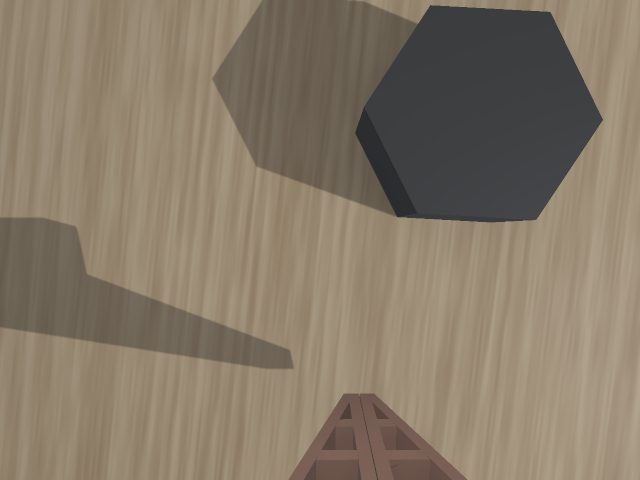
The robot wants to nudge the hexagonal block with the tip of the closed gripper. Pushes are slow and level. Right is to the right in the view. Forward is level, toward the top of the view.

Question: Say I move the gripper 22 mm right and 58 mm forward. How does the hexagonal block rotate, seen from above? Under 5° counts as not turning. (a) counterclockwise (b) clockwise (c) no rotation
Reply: c
